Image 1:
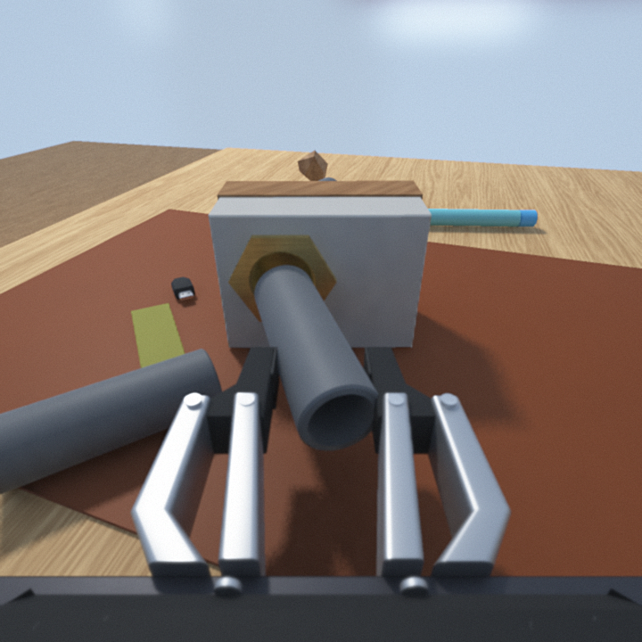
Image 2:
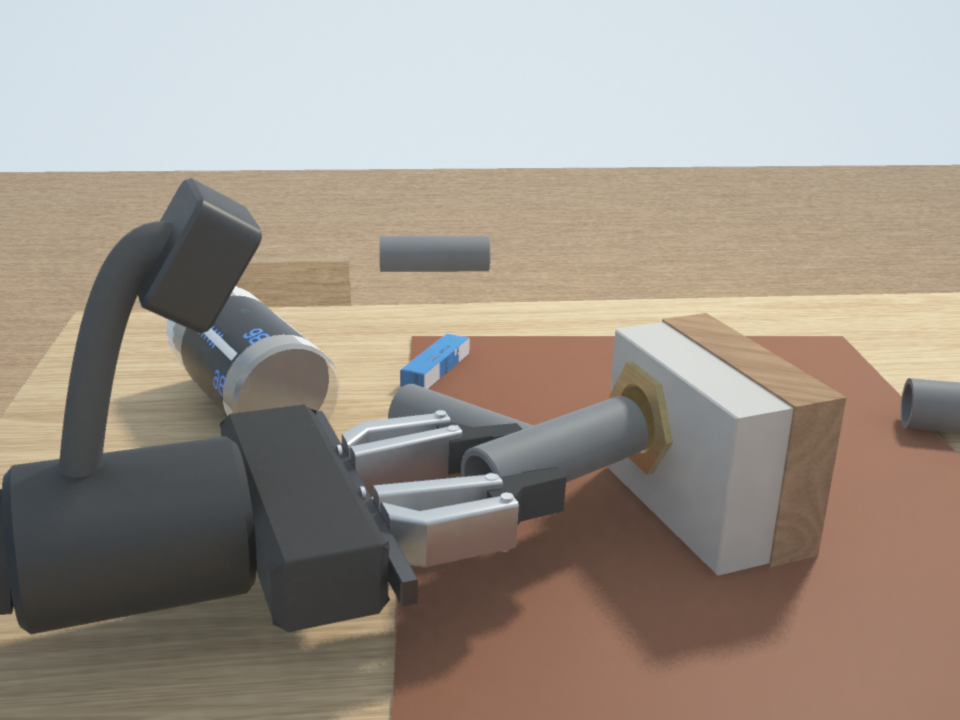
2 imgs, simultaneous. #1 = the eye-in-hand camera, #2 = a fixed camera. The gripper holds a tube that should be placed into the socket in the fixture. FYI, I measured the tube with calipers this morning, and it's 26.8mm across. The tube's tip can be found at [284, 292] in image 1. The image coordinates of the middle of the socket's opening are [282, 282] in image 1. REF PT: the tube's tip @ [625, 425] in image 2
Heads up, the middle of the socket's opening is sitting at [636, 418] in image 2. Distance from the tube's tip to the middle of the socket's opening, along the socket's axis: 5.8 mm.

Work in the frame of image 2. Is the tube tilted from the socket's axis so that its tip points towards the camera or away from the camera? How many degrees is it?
Away, 14 degrees
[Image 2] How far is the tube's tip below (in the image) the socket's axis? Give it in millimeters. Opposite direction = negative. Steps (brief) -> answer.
Tip at [625, 425], socket at [636, 418]
Gap along the axis ≈ 5.8 mm
Pushed straight in, it lands at [637, 423]
Its miss has a component of 5.0 px down in the image
Scale that way ≈ 2.26 px/mm
Offset = 5.0 / 2.26 = 2.2 mm
Final answer: +2.2
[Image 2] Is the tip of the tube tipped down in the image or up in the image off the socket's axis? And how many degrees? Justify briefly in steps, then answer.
Tip at [625, 425]
50 mm back along its center line: [540, 457]
If it were straight, that would be at [522, 443]
The difference has a component of 16.7 px down in the image
At about 2.4 px/mm, that's 16.7 / 2.4 = 7.0 mm
Its back end leans asin(7.0 / 50) = 8° that way, so its tip points up in the image
Final answer: Up, 8 degrees
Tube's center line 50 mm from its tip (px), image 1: [313, 357]
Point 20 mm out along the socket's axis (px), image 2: [596, 425]
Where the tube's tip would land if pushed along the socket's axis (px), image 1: [284, 286]
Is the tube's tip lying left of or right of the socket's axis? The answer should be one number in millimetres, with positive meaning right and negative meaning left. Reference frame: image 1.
+1.4
